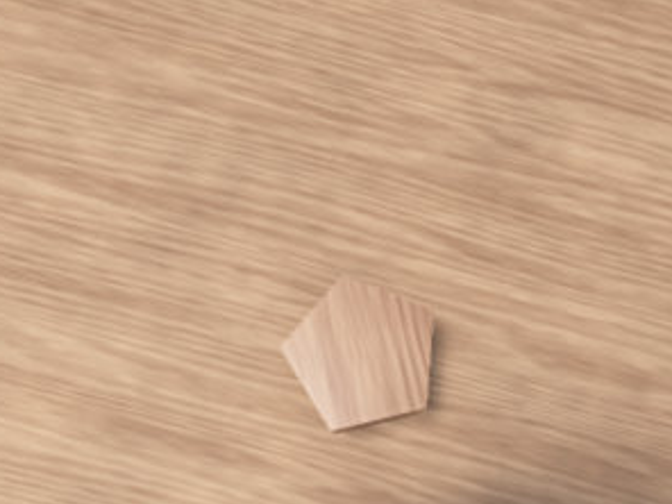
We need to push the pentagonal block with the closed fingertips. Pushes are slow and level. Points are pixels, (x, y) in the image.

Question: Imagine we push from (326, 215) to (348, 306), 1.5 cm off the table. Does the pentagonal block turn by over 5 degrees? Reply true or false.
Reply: false
